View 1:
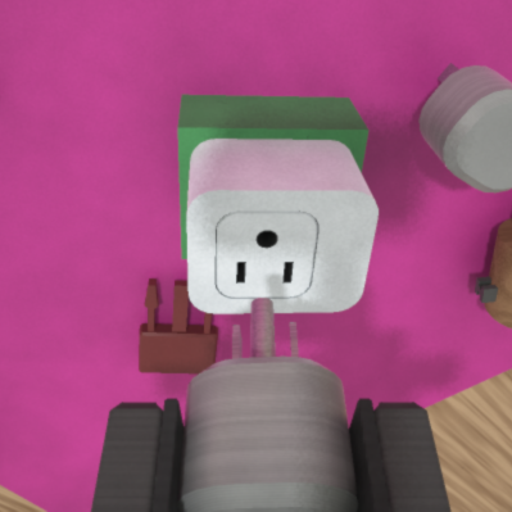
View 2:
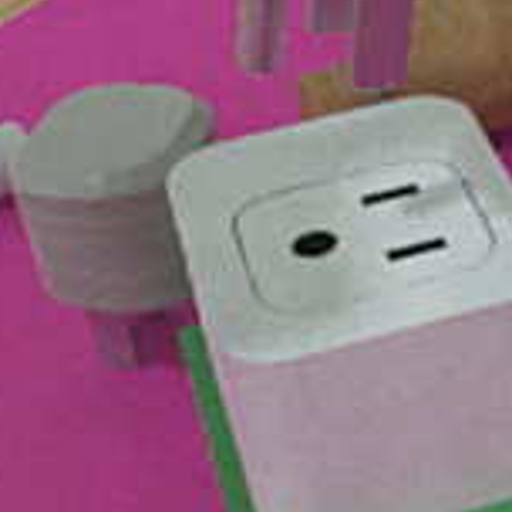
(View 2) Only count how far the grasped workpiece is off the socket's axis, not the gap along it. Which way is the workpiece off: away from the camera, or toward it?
toward
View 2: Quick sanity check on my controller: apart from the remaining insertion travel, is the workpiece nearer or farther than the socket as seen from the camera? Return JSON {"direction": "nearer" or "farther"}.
{"direction": "nearer"}
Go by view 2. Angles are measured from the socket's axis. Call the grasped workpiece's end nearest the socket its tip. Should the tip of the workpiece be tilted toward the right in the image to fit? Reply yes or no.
yes
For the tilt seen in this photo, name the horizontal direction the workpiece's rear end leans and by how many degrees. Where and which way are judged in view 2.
Right, 13.5°
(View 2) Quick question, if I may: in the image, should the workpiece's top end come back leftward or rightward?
It should come back 13.5° leftward.
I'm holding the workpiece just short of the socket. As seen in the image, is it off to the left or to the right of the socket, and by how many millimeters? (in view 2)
To the left, 2.2 mm
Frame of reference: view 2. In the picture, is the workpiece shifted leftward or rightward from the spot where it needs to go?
It's shifted leftward.
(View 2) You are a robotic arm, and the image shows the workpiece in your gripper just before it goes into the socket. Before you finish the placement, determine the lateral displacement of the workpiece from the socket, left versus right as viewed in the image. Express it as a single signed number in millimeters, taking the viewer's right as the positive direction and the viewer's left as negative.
-2.2 mm
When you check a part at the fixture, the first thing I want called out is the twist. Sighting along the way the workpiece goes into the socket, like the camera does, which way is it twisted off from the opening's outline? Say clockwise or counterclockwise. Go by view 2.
counterclockwise
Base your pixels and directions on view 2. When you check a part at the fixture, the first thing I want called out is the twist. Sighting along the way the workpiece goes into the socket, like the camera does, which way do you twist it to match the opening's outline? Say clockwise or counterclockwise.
clockwise
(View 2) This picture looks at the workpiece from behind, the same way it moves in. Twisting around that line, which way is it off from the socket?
Counterclockwise.
